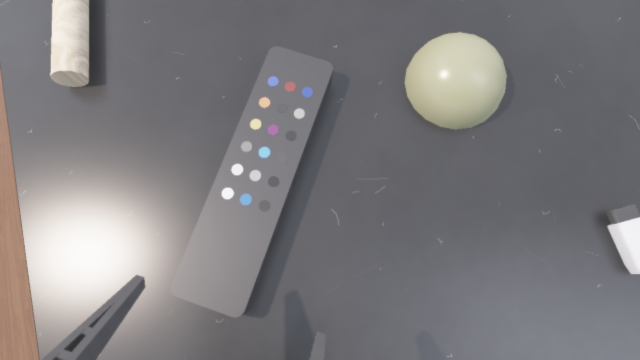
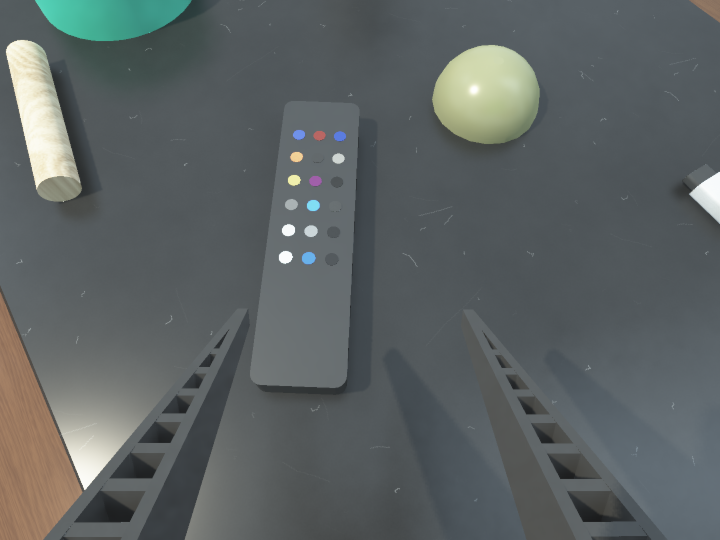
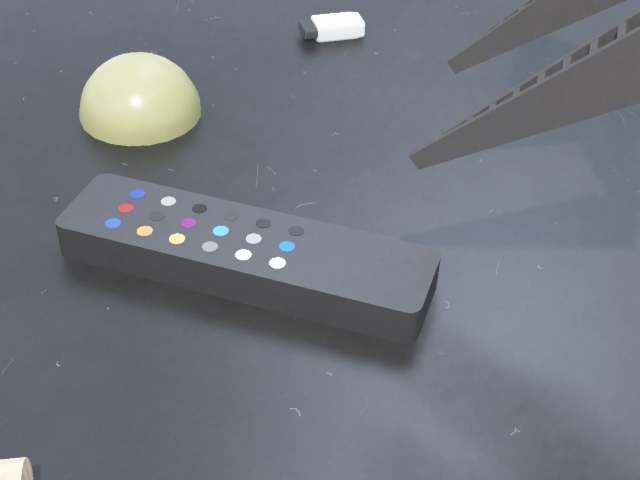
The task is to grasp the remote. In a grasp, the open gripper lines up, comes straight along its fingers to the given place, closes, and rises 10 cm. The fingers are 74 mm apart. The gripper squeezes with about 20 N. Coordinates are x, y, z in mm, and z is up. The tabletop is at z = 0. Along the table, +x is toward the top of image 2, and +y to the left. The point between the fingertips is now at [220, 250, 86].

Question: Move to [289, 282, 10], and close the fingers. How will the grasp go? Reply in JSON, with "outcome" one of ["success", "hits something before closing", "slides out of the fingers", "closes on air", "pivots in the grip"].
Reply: {"outcome": "success"}

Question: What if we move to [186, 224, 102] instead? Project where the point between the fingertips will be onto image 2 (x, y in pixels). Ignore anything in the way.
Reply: [443, 410]

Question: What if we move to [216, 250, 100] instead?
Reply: [356, 312]
